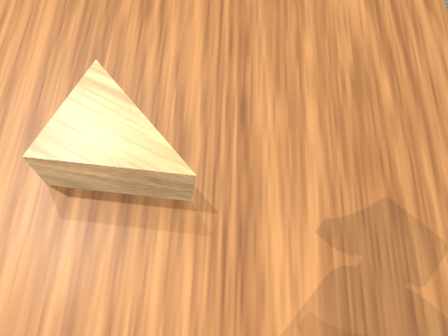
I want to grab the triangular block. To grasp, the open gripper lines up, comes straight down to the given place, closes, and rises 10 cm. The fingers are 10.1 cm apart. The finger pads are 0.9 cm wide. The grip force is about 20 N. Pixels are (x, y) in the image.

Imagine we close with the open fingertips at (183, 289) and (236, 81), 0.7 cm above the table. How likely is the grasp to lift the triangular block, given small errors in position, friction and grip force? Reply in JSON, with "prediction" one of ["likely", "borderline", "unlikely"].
{"prediction": "unlikely"}
